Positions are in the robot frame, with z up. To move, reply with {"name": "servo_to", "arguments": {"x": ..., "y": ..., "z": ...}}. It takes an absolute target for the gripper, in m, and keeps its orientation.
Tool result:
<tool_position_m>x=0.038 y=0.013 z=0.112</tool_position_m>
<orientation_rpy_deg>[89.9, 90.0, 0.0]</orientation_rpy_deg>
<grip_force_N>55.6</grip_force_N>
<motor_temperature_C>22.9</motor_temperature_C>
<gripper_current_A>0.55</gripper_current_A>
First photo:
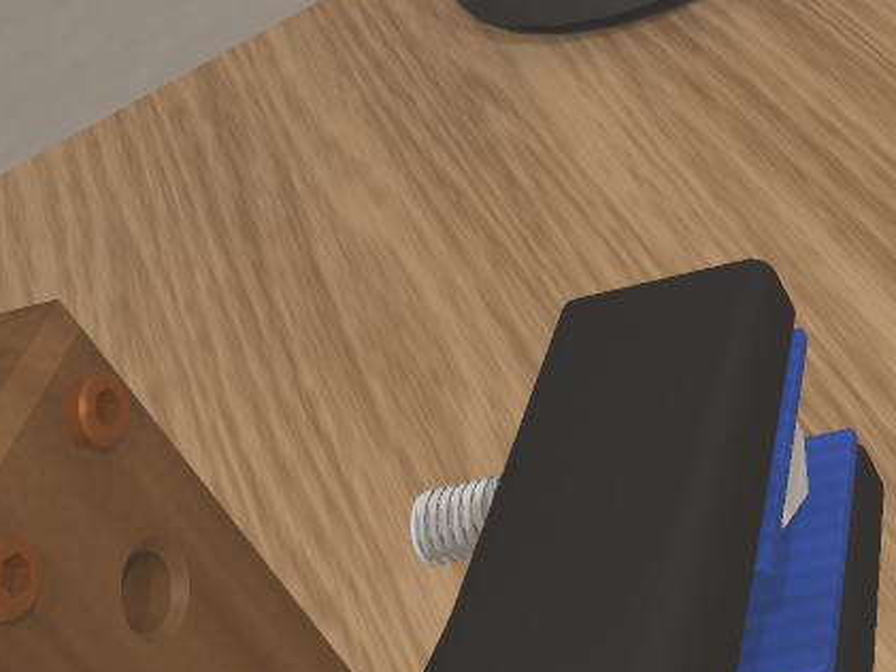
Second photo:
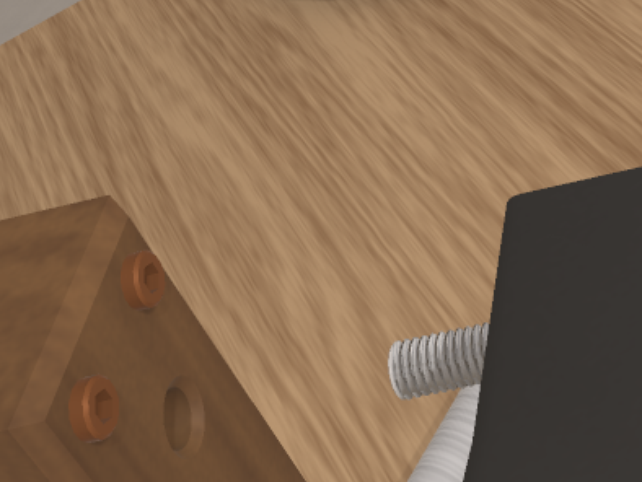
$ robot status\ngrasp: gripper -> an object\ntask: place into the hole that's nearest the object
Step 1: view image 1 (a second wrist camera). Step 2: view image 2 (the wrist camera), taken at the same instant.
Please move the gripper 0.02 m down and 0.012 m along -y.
{"name": "servo_to", "arguments": {"x": 0.038, "y": 0.001, "z": 0.092}}
